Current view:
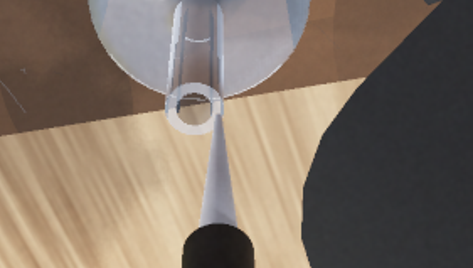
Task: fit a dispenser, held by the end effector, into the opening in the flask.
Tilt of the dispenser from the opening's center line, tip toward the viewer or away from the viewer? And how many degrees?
2 deg away
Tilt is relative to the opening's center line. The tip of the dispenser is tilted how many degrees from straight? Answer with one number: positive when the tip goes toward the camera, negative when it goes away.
-2°
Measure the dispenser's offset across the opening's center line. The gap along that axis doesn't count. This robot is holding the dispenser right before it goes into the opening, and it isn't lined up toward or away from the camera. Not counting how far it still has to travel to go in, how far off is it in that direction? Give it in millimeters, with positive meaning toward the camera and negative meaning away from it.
+1 mm
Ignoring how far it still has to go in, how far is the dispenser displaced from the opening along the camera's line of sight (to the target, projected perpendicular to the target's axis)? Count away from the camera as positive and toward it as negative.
-1 mm
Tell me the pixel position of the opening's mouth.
[194, 109]
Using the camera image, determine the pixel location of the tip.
[218, 116]
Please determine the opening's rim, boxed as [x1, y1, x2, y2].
[176, 93, 212, 125]
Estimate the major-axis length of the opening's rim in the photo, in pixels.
37
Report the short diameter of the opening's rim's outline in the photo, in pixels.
32
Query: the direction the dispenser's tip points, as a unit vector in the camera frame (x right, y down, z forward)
[0.00, -0.55, 0.84]
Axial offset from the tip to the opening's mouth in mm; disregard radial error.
4 mm
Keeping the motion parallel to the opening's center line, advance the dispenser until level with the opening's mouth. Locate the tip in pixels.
[218, 106]
